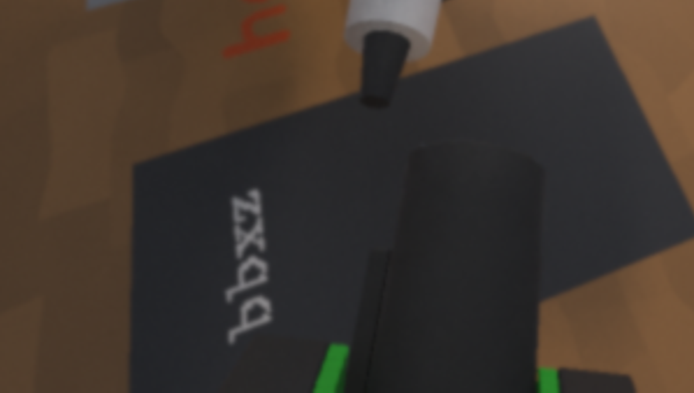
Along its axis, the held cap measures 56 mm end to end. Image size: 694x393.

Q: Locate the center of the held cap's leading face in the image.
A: (476, 166)

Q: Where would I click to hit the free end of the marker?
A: (374, 102)

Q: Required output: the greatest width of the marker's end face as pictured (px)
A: 31 px

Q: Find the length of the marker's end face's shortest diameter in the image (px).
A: 12 px

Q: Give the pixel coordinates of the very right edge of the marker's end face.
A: (390, 104)

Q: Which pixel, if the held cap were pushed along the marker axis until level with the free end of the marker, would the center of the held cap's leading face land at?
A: (482, 112)

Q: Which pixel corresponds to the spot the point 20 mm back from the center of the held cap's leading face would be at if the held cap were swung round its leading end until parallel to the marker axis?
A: (459, 342)
